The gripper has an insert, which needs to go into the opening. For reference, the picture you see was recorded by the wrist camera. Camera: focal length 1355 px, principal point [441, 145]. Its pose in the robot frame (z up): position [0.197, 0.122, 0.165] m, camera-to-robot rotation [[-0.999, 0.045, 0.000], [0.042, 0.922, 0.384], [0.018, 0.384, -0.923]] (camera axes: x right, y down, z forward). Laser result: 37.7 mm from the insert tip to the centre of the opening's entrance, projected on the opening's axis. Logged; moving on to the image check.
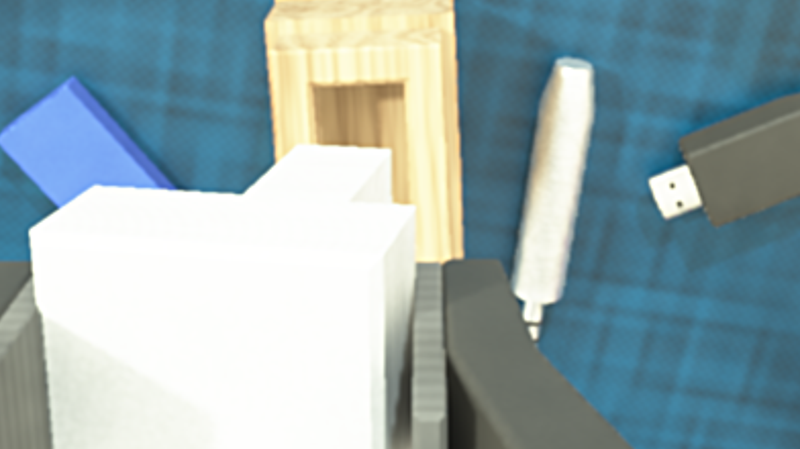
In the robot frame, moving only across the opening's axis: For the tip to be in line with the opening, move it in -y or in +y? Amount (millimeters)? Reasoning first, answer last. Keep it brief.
Move right ≈ 0.8 mm, along [-0.98, 0.20, 0.02]
Move away from the camera ≈ 2.9 mm, along [0.20, 0.97, 0.11]
y: 0.8 × 0.2 + 2.9 × 0.97 = 3.0 mm
So: 3.0 mm +y

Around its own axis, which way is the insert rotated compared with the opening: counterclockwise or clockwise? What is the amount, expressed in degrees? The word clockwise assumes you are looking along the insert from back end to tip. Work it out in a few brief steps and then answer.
Across its tip, its midline runs from [301, 234] to [391, 240]
Matched to the opening, that would run from [301, 236] to [391, 238]
So it's rolled about 3° clockwise
So: 3° clockwise

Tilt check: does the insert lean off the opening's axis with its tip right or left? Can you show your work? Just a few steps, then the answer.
Tip at [346, 237]
30 mm back along its center line: [265, 341]
If it were straight, that would be at [328, 346]
The difference has a component of 64.1 px left
At about 10.59 px/mm, that's 64.1 / 10.59 = 6.1 mm
Its back end leans asin(6.1 / 30) = 12° that way, so its tip points right
So: Right

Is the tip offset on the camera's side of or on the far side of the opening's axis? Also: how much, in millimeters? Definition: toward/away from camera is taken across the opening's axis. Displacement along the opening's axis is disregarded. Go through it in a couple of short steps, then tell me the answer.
Tip at [346, 237], opening at [363, 166]
Gap along the axis ≈ 37.7 mm
Pushed straight in, it lands at [360, 146]
Its miss has a component of 19.3 px towards the camera
Scale that way ≈ 6.7 px/mm
Offset = 19.3 / 6.7 = 2.9 mm
So: 2.9 mm to the camera's side

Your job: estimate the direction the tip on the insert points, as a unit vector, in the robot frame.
[-0.20, 0.13, -0.97]

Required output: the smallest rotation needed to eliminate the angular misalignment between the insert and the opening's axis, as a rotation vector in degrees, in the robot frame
[-1, -12, -1]

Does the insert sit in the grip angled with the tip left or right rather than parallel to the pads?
Right
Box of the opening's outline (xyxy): [311, 83, 412, 246]
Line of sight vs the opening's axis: 17°
